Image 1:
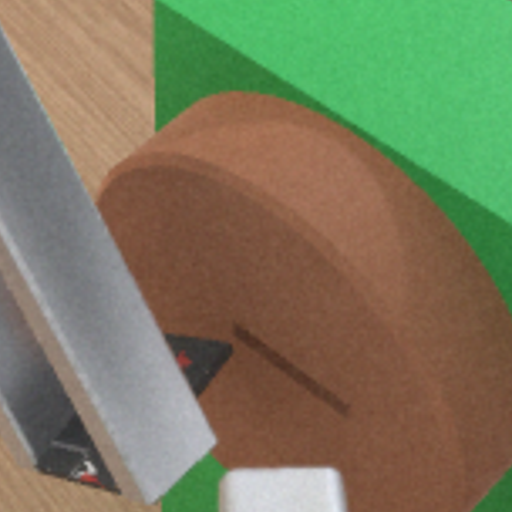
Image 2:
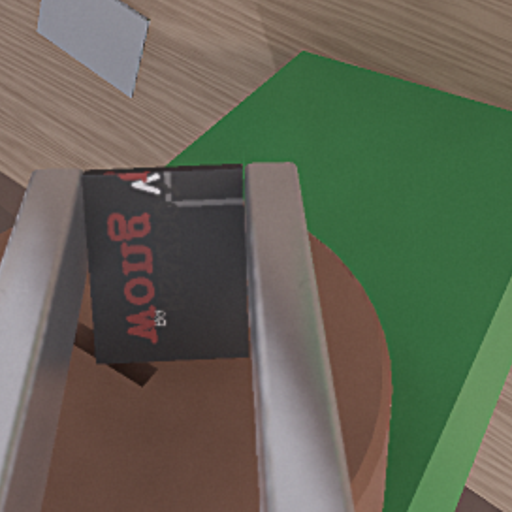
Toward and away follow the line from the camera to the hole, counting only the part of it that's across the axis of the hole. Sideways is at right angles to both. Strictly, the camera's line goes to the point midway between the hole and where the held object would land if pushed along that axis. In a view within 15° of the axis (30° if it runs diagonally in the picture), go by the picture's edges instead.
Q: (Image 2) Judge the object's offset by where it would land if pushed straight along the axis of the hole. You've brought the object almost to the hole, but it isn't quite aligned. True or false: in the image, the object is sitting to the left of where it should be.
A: False
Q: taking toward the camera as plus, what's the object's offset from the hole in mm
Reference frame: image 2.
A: +11.7 mm
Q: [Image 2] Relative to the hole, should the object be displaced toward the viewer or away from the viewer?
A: Away from the viewer
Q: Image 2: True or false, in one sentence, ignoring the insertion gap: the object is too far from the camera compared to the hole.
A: False, it is not too far from the camera.
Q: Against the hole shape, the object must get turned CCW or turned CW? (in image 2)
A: CW
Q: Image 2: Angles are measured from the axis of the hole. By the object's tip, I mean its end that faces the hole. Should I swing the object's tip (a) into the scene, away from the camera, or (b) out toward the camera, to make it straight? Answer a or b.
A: a
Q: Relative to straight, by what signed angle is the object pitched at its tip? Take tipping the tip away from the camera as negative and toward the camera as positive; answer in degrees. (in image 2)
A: +10°
